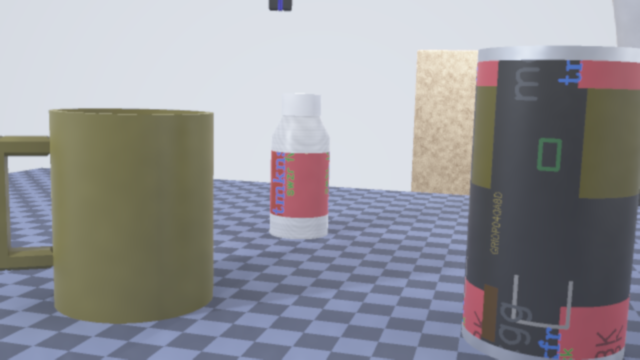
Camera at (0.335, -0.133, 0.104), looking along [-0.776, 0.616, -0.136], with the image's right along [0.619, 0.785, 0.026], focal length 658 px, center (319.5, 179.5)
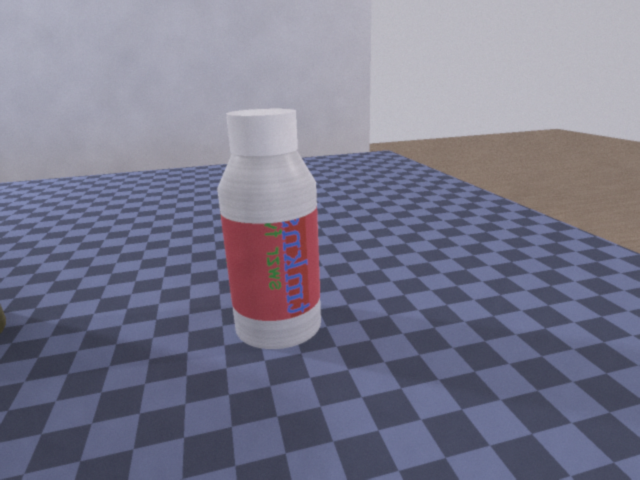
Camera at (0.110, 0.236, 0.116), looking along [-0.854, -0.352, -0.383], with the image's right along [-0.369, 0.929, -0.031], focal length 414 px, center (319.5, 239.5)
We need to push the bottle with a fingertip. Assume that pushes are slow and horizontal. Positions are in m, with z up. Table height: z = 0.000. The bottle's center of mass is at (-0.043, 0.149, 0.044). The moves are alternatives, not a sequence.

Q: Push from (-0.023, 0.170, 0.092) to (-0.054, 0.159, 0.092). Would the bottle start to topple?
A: Yes.

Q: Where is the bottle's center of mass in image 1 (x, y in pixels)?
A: (300, 172)

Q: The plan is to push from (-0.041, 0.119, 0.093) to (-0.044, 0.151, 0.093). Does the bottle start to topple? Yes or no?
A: Yes
